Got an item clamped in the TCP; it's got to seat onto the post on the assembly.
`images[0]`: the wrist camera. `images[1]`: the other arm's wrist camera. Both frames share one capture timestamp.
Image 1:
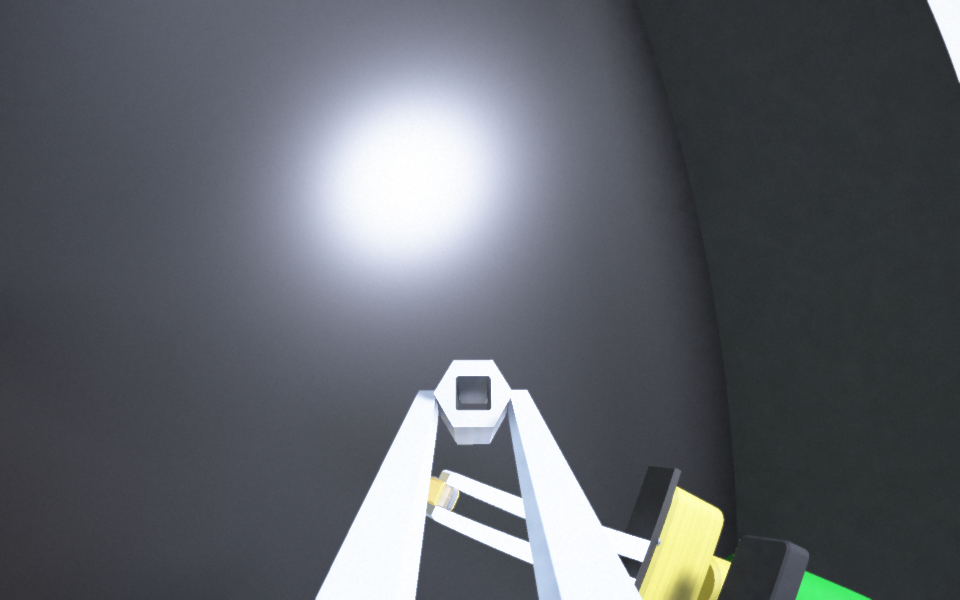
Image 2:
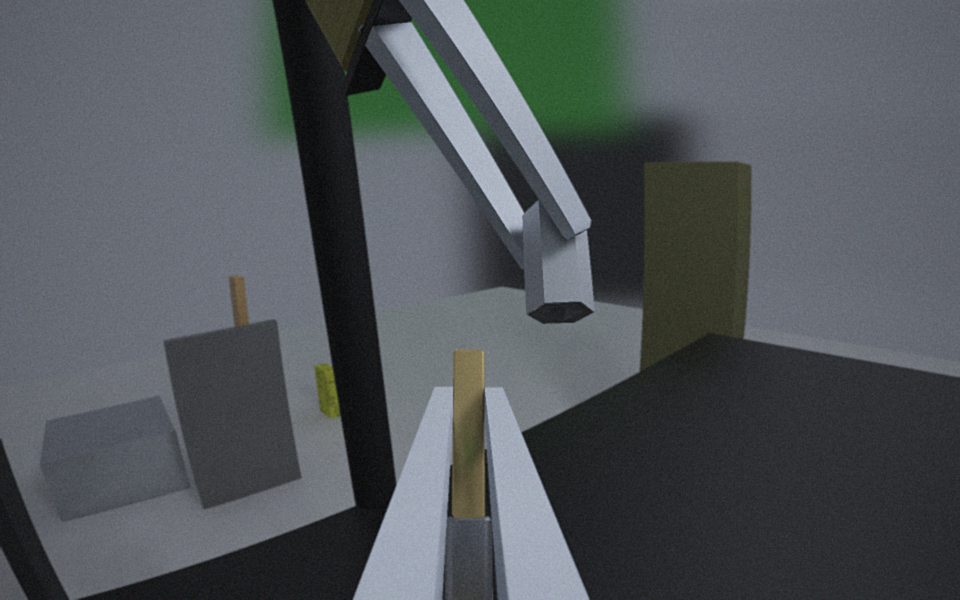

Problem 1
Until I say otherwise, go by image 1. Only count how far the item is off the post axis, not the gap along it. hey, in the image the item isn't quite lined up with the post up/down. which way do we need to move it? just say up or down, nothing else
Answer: down
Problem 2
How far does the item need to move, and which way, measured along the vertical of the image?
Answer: 24.9 mm toward the bottom
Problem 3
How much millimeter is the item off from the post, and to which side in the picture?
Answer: 16.1 mm to the right
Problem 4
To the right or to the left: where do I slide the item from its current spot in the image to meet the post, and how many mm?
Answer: To the left, 16.1 mm
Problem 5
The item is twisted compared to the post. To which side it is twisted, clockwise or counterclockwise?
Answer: Counterclockwise
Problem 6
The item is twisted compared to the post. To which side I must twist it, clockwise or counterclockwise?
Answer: Clockwise
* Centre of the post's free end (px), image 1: (428, 488)
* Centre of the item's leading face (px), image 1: (473, 417)
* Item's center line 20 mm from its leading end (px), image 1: (473, 405)
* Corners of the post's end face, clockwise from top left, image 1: (422, 474), (442, 483), (433, 503), (413, 494)
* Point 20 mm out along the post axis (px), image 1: (422, 486)
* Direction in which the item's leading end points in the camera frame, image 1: [-0.02, 0.41, 0.91]
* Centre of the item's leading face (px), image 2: (560, 313)
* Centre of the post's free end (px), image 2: (468, 352)
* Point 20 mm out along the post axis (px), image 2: (469, 294)
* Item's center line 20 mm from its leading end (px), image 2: (556, 257)
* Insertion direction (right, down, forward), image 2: [0.00, 0.92, -0.38]
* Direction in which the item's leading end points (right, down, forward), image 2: [0.00, 0.92, -0.38]
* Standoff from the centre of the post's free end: 11.5 mm
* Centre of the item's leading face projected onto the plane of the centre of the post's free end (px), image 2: (562, 348)
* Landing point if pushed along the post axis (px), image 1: (472, 422)
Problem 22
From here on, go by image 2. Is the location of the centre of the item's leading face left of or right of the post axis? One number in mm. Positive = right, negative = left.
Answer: 29.5
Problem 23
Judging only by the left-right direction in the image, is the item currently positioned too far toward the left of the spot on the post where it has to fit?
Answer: No
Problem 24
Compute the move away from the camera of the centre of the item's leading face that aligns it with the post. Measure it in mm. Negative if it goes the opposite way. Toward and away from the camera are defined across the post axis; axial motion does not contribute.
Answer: 2.1
